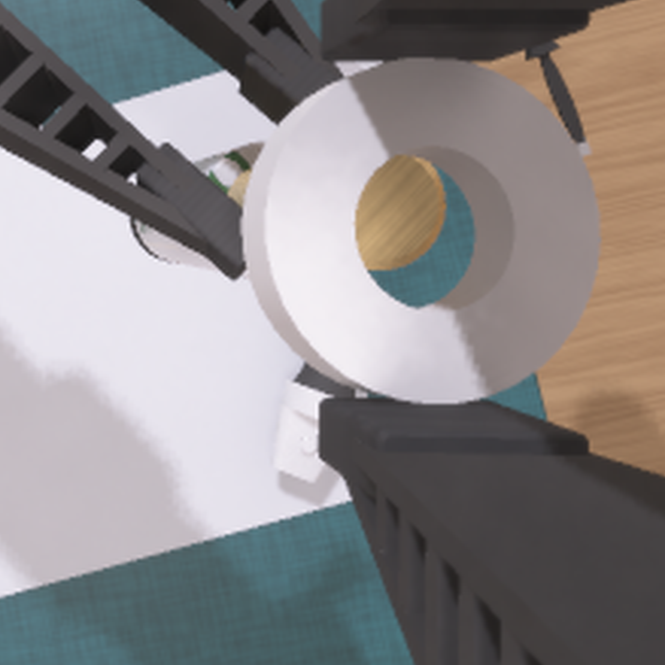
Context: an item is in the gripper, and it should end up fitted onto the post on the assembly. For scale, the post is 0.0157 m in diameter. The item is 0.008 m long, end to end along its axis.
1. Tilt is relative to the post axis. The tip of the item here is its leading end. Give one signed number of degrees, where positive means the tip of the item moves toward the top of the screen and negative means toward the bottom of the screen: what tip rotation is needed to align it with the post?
3

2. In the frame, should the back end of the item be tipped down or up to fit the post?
down

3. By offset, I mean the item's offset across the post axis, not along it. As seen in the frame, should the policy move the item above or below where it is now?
Above

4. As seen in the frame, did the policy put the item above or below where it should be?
Below

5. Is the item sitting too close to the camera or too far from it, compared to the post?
Too close

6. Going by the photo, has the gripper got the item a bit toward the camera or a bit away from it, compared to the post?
A bit toward the camera, 1.4 mm.

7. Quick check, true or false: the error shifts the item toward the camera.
True

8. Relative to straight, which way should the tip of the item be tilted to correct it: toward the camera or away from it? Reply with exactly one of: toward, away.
away

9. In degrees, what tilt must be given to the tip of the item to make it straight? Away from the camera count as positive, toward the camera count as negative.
+7°

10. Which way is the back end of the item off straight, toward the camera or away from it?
Away from the camera, by 7°.
